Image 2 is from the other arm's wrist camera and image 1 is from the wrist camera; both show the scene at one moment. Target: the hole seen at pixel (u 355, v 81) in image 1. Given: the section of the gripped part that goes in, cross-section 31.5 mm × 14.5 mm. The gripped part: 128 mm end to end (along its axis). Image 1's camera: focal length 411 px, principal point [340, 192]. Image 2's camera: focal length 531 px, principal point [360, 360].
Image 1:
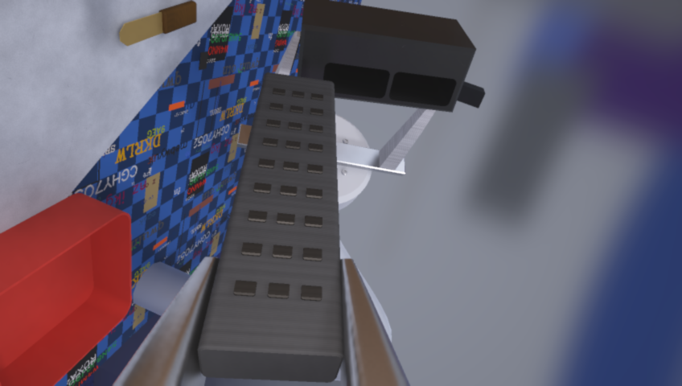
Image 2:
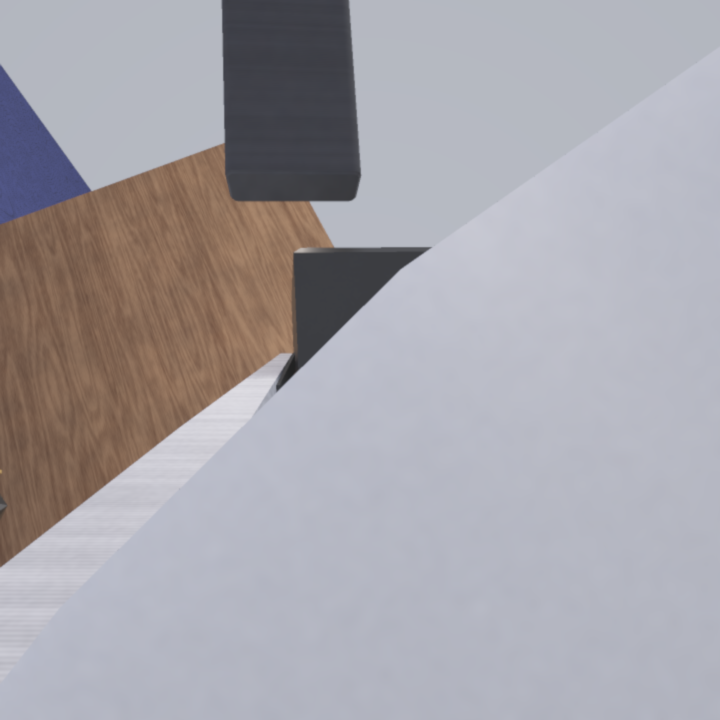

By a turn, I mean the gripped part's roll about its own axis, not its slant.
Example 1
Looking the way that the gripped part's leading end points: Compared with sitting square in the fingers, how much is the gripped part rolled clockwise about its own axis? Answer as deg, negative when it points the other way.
6

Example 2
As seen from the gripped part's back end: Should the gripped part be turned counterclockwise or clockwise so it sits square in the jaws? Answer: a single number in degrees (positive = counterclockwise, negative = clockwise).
6
